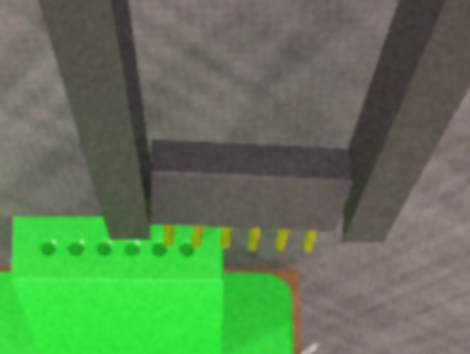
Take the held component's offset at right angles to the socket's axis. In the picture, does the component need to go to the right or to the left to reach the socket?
It needs to go to the left.

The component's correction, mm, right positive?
-21.9 mm

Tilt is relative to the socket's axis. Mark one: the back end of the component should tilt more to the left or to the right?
left

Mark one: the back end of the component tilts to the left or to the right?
right

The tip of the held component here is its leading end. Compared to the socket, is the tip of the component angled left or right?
Left.
